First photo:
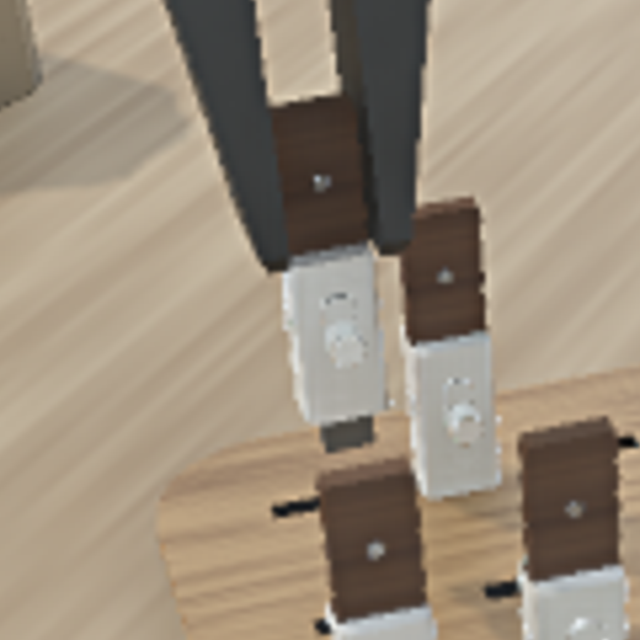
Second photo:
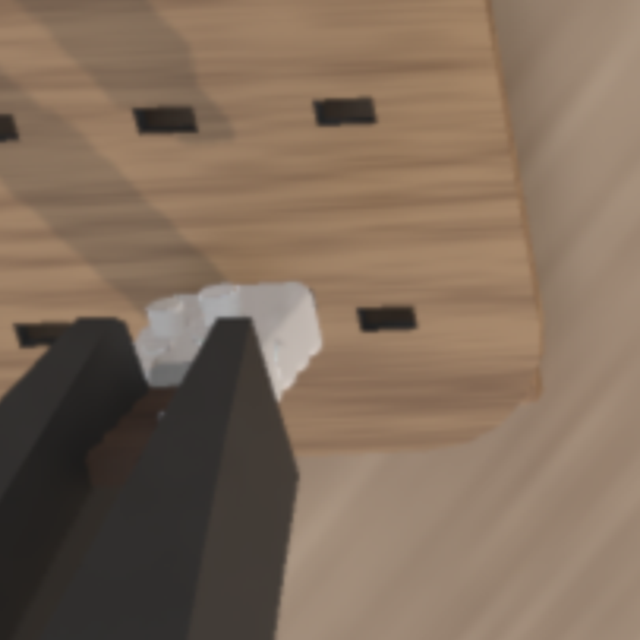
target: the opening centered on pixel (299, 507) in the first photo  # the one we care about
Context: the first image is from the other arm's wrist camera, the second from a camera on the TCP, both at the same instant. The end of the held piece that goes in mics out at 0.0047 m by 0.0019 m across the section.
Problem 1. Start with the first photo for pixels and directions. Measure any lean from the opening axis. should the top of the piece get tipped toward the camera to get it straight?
no
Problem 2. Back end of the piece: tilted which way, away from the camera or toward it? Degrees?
Toward the camera, 2°
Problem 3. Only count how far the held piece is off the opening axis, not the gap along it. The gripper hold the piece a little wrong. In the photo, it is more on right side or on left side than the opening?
Right side
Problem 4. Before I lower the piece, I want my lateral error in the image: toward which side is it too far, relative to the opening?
The right.
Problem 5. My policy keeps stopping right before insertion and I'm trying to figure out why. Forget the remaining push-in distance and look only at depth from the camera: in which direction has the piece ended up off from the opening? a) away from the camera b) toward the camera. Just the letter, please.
b
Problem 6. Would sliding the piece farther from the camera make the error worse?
No
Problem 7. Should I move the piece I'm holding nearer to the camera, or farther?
I should move it farther.
